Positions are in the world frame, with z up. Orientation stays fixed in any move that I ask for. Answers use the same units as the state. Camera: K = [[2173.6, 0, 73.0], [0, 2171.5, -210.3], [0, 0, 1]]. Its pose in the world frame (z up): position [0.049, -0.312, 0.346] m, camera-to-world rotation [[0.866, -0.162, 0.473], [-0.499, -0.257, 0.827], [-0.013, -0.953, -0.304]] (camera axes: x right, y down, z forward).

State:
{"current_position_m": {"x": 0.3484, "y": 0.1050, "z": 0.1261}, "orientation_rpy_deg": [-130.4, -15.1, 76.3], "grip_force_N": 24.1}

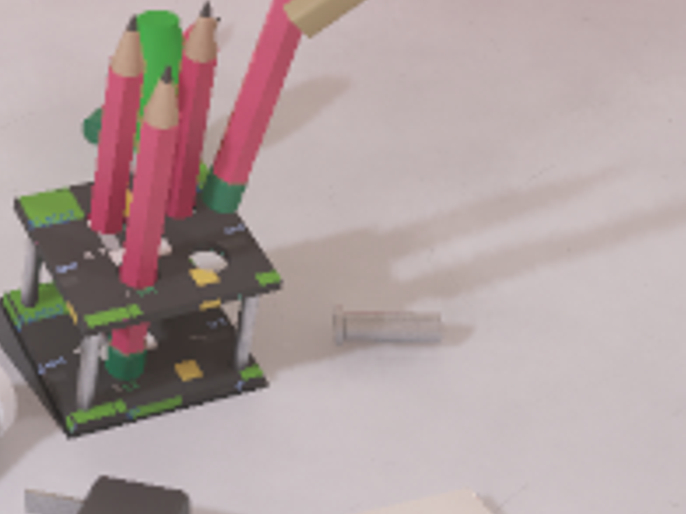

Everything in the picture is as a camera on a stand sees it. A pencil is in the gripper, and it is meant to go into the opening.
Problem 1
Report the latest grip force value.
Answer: 24.1 N
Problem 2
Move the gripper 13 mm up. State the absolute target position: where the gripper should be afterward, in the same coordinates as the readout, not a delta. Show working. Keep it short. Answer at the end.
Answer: Now at {"x": 0.3484, "y": 0.1050, "z": 0.1261}
Move by {"x": 0.0000, "y": 0.0000, "z": 0.0130}
x: 0.3484 + 0.0000 = 0.3484
y: 0.1050 + 0.0000 = 0.1050
z: 0.1261 + 0.0130 = 0.1391
Final answer: {"x": 0.3484, "y": 0.1050, "z": 0.1391}
